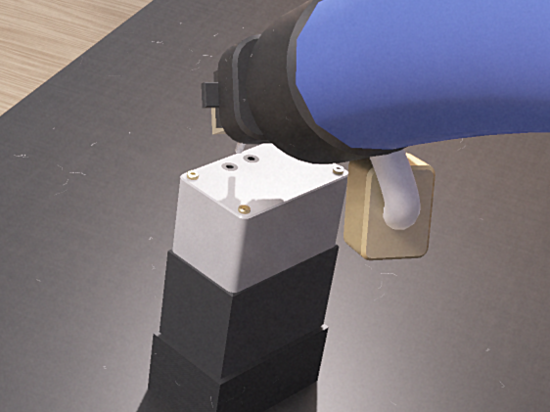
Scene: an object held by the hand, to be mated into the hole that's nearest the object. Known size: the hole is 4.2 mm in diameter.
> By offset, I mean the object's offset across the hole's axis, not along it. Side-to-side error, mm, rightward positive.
3.3 mm
